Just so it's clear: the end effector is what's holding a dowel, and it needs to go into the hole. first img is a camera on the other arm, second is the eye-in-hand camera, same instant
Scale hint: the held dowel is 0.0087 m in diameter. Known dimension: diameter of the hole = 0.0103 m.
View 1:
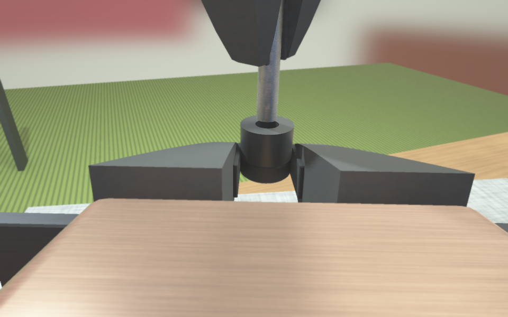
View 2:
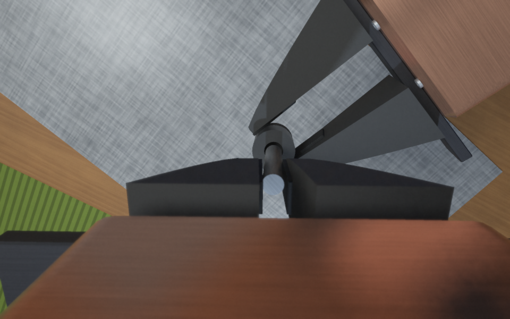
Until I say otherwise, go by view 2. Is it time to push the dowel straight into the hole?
Yes. It's lined up and straight, so slide it straight in.
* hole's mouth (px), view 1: [267, 124]
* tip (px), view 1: [266, 118]
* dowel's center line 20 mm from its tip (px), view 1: [268, 71]
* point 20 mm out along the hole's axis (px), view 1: [269, 78]
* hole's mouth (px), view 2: [273, 151]
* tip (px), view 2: [273, 152]
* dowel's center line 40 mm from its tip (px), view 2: [273, 177]
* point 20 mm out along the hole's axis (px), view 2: [273, 161]
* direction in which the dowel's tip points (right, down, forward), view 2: [0.08, -0.28, 0.96]
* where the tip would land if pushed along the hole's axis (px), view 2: [273, 151]
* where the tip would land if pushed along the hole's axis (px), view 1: [266, 123]
